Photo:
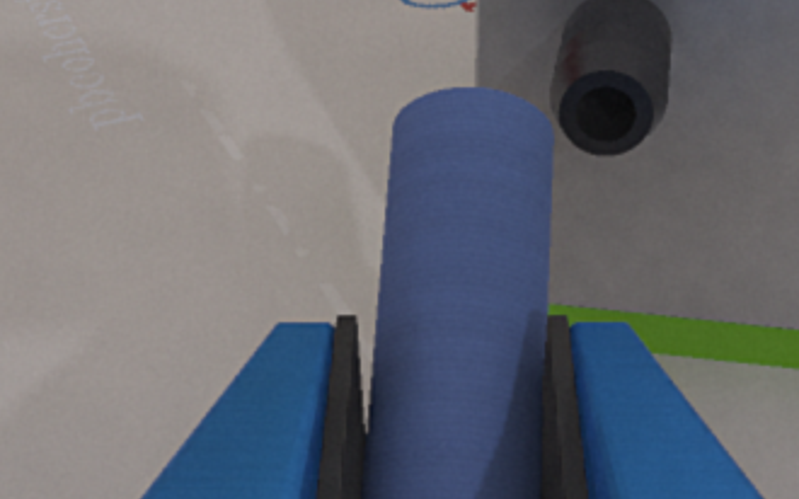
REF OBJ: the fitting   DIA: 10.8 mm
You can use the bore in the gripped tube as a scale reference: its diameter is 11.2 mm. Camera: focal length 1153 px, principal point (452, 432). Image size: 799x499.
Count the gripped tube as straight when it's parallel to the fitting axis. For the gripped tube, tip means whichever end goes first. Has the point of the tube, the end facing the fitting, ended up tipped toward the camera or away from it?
Toward the camera

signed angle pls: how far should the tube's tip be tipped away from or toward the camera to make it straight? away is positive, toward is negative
+27°

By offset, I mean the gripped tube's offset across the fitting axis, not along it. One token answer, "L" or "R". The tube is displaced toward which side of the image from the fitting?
L

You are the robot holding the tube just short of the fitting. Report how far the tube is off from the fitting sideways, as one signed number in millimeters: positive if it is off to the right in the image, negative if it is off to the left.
-10.9 mm

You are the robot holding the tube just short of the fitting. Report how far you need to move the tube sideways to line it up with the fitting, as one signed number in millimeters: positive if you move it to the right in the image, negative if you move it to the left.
+10.9 mm

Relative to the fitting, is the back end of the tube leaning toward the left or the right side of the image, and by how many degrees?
Toward the right side, 9 degrees
